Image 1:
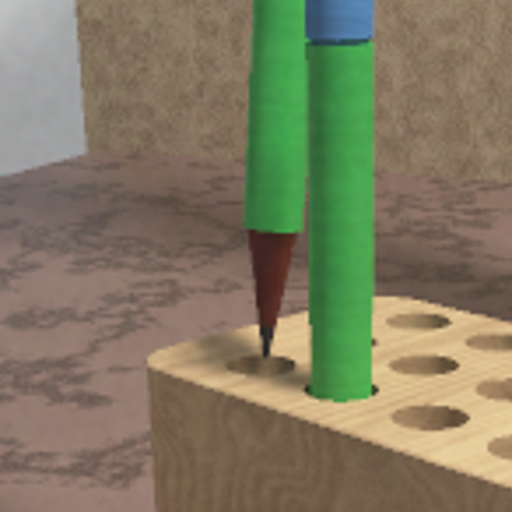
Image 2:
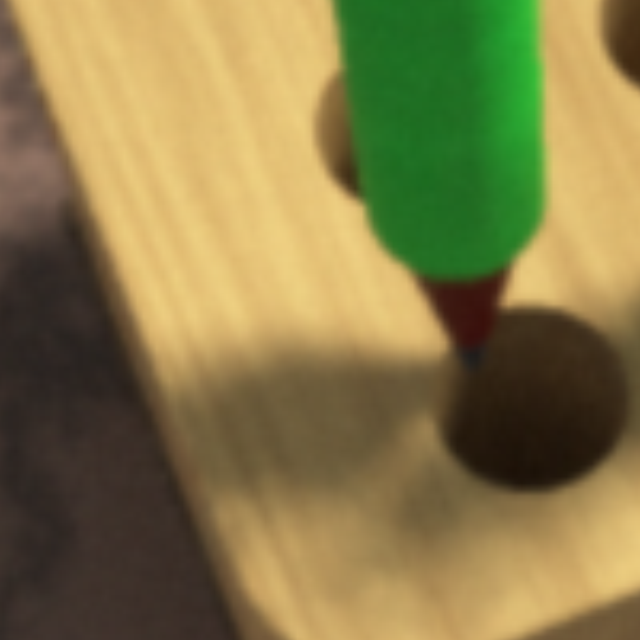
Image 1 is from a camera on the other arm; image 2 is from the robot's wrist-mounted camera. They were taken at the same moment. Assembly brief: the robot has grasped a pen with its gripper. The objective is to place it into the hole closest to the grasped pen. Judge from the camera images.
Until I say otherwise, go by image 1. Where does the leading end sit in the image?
(265, 357)

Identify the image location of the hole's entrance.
(261, 365)

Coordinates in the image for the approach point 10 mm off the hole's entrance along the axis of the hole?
(259, 310)

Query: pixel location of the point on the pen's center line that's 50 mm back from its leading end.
(281, 68)

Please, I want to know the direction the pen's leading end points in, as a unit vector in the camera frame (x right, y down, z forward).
[-0.07, 0.92, 0.39]

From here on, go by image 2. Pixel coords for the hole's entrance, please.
(530, 397)

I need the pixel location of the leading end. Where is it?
(471, 364)

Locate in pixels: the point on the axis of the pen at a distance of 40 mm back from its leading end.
(440, 50)

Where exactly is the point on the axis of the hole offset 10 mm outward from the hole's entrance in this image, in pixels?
(532, 346)

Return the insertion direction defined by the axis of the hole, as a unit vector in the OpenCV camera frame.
[-0.02, 0.36, 0.93]

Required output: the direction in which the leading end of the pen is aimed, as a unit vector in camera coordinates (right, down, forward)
[0.02, 0.45, 0.89]

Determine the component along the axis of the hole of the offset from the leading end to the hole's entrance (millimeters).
0.2 mm

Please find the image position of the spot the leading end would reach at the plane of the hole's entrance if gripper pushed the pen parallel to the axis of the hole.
(471, 365)

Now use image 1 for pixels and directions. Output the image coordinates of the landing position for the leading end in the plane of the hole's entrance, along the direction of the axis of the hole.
(265, 358)

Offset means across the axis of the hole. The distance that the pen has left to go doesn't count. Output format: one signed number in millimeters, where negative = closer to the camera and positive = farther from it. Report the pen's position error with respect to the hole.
4.4

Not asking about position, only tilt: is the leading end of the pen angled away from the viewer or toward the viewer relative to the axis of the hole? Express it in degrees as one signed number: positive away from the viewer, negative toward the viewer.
-4

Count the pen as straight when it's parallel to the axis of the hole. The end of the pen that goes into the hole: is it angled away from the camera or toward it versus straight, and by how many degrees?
Toward the camera, 4°

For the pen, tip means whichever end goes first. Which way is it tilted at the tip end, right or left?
left

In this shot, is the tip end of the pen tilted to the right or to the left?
It's tilted to the left.

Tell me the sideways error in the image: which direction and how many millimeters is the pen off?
Right, 0.9 mm

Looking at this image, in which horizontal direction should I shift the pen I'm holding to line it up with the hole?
To the left.
